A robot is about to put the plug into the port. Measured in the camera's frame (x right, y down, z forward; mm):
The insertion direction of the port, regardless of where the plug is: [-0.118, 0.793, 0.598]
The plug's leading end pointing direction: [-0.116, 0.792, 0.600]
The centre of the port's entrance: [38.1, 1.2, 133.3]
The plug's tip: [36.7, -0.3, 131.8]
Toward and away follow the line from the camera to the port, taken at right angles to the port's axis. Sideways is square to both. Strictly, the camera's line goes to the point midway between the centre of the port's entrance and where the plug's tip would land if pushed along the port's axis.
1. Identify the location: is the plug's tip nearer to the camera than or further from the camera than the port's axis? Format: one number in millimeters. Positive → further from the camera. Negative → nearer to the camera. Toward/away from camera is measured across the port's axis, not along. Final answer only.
-0.9

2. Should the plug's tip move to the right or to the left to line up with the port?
right

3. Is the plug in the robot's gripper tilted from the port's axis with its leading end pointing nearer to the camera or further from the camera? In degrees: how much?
0°
